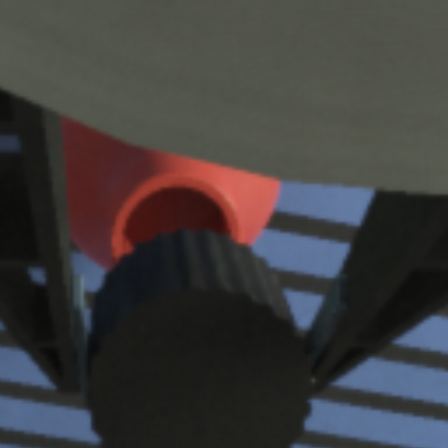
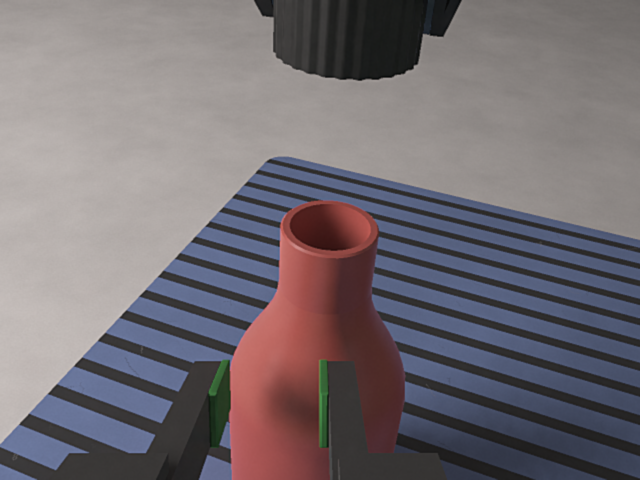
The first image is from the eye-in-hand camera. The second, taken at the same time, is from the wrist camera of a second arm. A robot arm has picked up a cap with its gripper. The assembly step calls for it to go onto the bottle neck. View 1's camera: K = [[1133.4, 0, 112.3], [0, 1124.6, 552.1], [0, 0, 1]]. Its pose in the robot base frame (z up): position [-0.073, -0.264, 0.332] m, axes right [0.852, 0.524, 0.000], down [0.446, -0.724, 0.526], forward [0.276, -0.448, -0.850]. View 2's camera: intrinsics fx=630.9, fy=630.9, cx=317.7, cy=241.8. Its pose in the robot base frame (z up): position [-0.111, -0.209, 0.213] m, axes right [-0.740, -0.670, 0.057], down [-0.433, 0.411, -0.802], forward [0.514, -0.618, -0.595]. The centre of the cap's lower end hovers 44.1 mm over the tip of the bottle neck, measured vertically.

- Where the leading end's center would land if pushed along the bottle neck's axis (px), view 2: (331, 225)
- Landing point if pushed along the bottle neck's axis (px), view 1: (174, 242)
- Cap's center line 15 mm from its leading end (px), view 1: (194, 364)
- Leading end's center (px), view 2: (346, 52)
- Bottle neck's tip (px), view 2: (330, 226)
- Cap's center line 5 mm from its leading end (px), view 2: (348, 27)
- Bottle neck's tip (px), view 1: (176, 241)
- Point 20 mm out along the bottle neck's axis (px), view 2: (336, 155)
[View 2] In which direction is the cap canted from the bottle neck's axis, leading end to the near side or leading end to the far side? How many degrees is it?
0°
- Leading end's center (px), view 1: (188, 326)
